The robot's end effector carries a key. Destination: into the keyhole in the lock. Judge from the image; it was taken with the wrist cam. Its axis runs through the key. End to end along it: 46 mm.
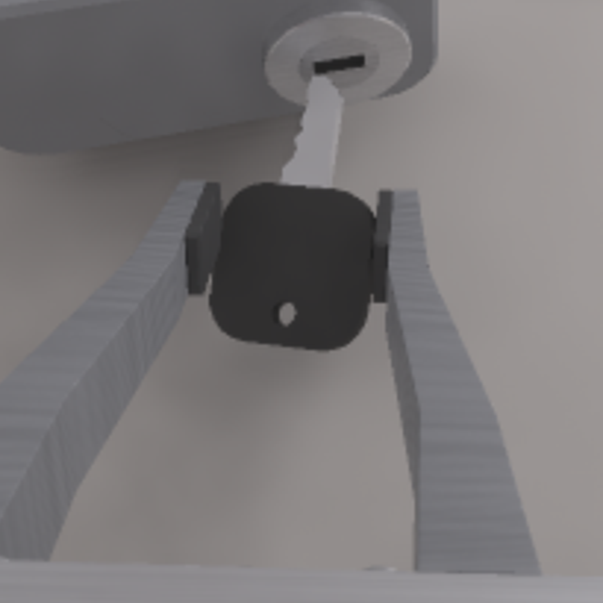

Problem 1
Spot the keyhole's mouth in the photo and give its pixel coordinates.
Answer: (339, 64)
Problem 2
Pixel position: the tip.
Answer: (321, 78)
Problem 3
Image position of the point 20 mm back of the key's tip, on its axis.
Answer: (304, 192)
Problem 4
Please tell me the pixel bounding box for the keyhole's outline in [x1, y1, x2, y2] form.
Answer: [312, 53, 365, 74]
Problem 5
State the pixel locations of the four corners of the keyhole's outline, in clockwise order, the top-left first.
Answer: (312, 62), (364, 53), (365, 66), (314, 74)
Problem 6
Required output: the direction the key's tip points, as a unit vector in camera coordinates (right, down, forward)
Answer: [0.12, -0.98, 0.17]
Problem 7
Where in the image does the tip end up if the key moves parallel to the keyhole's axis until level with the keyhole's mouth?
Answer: (320, 73)
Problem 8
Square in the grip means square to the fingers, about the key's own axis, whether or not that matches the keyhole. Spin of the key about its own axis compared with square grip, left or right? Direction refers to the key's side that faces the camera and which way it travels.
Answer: Left
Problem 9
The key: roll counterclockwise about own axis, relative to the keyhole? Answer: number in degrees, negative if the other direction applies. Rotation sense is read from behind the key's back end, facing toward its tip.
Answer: 12
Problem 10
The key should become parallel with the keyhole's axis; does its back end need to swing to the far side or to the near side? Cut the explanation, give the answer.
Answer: Near side
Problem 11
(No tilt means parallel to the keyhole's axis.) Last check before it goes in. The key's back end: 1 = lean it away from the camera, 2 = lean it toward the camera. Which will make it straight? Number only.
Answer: 2
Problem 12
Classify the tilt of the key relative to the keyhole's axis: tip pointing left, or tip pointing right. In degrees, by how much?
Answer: 19 degrees right
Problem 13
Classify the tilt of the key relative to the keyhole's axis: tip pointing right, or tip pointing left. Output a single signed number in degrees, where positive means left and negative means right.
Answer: -19
